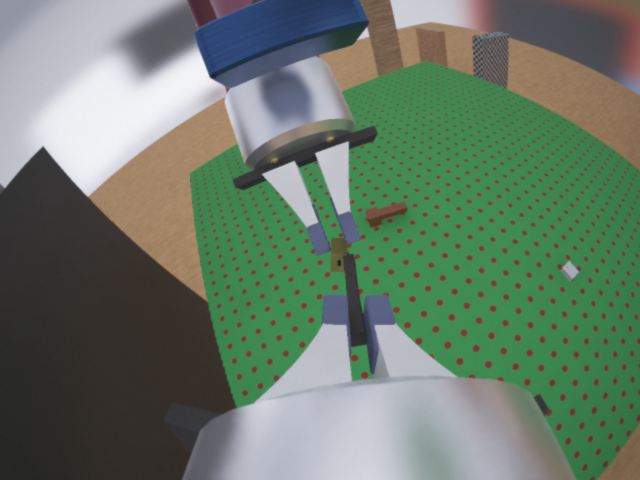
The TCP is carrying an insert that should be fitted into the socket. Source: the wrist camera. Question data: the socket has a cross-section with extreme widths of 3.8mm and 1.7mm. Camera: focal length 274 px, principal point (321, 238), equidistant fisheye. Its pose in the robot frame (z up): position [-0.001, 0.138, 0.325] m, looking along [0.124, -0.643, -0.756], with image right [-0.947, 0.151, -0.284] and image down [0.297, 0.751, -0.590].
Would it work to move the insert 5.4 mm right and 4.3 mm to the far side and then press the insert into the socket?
Not yet. That move goes the wrong way. Twist the insert 15 degrees clockwise, as seen from its rear end. Shift the insert 5.4 mm left and 4.3 mm to the far side. Then slide it straight in.

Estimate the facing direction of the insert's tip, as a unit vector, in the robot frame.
[-0.03, -0.87, -0.50]

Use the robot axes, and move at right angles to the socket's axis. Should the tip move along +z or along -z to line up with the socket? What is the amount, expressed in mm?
-z, 2.7 mm

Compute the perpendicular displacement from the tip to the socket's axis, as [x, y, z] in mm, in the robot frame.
[6.2, 1.4, -2.7]

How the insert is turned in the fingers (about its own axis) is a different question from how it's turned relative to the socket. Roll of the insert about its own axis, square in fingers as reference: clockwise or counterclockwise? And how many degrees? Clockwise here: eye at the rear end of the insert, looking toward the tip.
Can't tell exactly from this view: somewhere between 16 degrees clockwise and 25 degrees counterclockwise. A closer look or another angle would help.

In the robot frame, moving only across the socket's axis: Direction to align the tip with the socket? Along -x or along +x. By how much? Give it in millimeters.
+x, 6.2 mm

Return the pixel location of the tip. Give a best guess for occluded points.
(348, 255)

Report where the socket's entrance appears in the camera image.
(339, 263)

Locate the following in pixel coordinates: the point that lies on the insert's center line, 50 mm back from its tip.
(355, 310)

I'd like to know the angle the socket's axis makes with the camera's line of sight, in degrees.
27 degrees

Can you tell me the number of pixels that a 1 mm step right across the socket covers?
1.8

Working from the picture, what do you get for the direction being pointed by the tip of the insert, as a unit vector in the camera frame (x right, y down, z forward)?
[0.04, -0.36, 0.93]

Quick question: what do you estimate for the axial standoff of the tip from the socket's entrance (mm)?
0.1 mm

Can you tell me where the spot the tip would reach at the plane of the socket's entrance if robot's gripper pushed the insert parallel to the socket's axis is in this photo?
(348, 255)
